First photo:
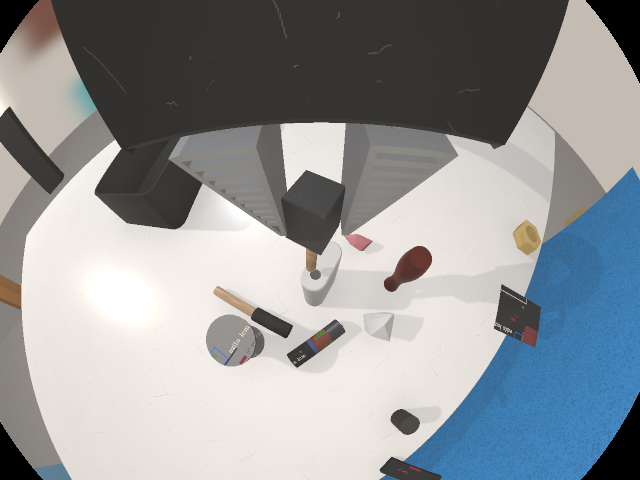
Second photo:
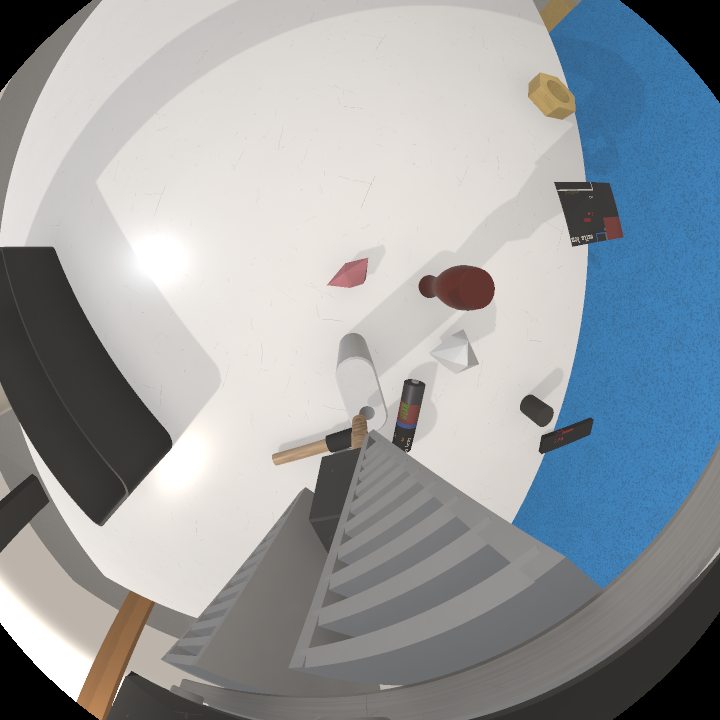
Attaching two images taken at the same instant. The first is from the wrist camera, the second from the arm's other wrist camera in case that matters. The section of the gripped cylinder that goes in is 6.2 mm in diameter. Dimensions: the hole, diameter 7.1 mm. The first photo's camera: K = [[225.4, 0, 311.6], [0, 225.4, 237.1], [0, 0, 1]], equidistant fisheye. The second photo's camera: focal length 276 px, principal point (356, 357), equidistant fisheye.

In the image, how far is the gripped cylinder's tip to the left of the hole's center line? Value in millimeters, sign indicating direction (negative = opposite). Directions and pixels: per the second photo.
3.7
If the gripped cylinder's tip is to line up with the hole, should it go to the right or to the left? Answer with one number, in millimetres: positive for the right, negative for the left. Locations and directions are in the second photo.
3.7
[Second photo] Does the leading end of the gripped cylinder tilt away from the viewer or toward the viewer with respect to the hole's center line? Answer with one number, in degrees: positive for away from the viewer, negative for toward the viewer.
5.0
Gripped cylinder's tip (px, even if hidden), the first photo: (310, 267)
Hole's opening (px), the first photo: (315, 274)
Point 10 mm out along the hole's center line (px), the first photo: (315, 269)
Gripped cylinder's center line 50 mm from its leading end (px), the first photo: (313, 220)
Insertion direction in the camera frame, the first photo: [0.01, 0.45, 0.89]
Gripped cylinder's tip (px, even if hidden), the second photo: (359, 420)
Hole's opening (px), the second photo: (367, 413)
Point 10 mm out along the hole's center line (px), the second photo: (368, 423)
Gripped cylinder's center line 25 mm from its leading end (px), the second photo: (360, 448)
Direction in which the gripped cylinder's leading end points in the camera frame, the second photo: [0.00, -0.17, 0.99]
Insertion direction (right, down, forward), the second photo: [-0.03, -0.25, 0.97]
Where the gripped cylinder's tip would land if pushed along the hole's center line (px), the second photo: (358, 414)
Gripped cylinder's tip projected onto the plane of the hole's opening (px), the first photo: (311, 271)
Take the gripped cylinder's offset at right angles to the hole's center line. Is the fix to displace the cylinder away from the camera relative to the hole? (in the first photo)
No
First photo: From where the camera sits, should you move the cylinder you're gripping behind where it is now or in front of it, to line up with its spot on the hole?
In front
